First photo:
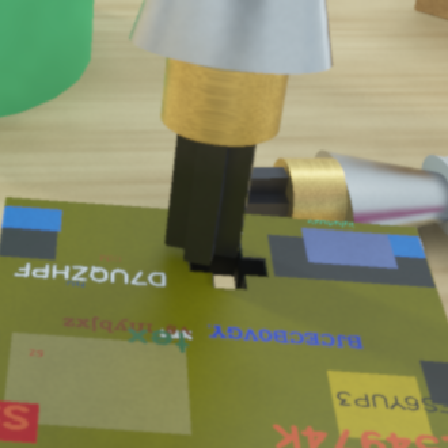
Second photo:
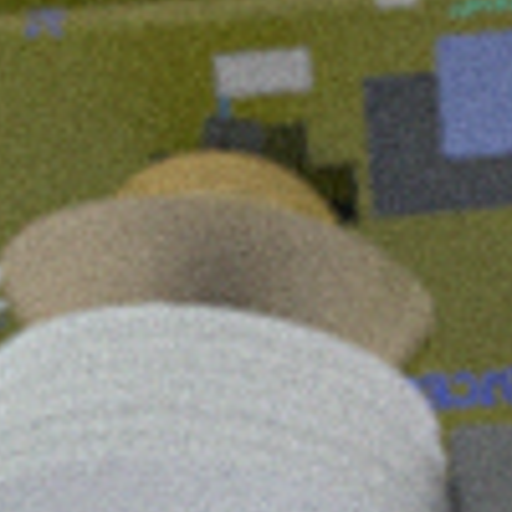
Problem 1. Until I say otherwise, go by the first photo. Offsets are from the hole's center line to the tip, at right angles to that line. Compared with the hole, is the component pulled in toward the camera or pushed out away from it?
Pushed out
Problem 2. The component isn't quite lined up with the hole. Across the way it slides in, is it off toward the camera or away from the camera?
away
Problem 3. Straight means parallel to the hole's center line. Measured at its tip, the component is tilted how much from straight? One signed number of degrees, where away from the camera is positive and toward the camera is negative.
-3°
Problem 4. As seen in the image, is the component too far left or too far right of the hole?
Too far left
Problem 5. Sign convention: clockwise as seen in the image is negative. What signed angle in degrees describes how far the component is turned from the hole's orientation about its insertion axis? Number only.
-13
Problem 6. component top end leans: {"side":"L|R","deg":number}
{"side":"L","deg":2}
